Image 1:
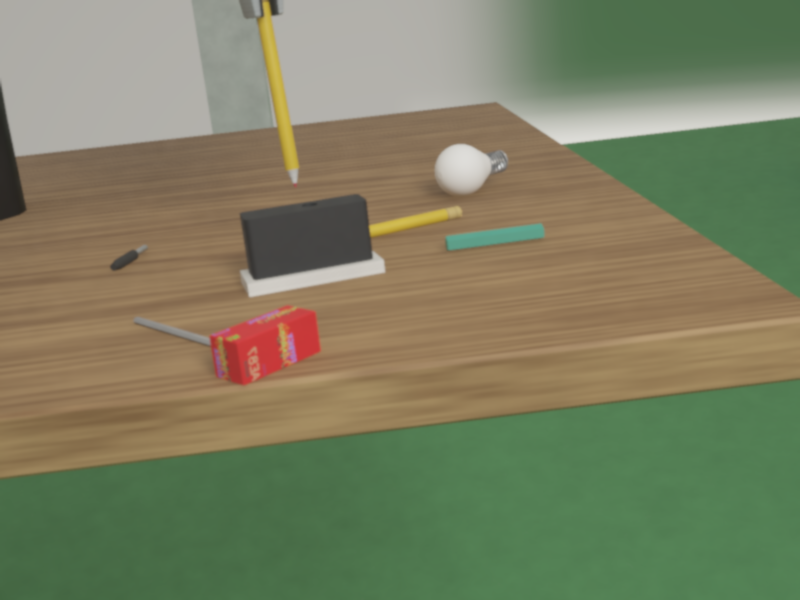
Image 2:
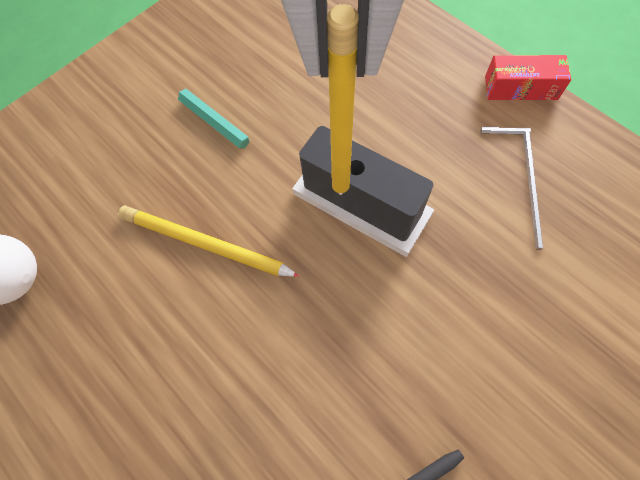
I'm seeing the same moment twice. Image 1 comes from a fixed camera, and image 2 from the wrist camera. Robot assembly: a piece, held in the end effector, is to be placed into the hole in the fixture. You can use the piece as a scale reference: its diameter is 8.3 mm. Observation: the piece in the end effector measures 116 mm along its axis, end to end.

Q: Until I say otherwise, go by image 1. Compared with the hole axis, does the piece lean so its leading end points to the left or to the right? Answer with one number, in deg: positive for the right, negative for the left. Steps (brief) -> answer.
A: Leading end at (295, 187)
50 mm back along its center line: (279, 100)
If it were straight, that would be at (283, 100)
The difference has a component of 4.2 px to the left
At about 1.77 px/mm, that's 4.2 / 1.77 = 2.4 mm
Its top leans asin(2.4 / 50) = 3° that way, so its leading end points to the right
Final answer: 3

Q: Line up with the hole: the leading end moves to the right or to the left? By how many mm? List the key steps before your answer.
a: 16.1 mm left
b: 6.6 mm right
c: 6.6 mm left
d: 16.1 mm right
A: Leading end at (295, 187), hole at (309, 204)
Gap along the axis ≈ 7.2 mm
Pushed straight in, it lands at (297, 199)
Its miss has a component of 11.6 px to the left
Scale that way ≈ 1.75 px/mm
Offset = 11.6 / 1.75 = 6.6 mm
Final answer: b

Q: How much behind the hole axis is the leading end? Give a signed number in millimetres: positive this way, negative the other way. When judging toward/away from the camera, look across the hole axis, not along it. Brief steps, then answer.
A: Image 1: leading end at (295, 187), hole at (309, 204)
Image 2: leading end at (340, 194), hole at (356, 167)
Let g be the gap along the axis, d the offset away from image 1's camera, and s the offset to the right in image 1
s ≈ -6.7 mm
In image 1 it looks 11.0 mm out along the axis: 0.98 g + 0.2 d = 11.0
In image 2 it looks -13.3 mm out along the axis: 0.51 g - 0.68 d + 0.53 s = -13.3
Solving: g = 7.2 mm, d = 19.7 mm
Final answer: 19.7

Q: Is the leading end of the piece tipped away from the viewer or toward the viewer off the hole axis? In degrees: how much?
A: Toward, 3°
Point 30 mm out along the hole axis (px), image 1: (302, 152)
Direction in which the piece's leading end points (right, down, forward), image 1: [0.16, 0.95, 0.26]
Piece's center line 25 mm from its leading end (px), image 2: (340, 171)
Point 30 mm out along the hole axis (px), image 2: (357, 134)
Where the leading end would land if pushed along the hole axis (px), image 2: (340, 200)

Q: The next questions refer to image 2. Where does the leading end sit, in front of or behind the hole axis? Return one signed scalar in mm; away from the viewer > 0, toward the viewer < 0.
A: -19.4

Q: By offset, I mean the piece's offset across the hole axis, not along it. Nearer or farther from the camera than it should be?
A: nearer
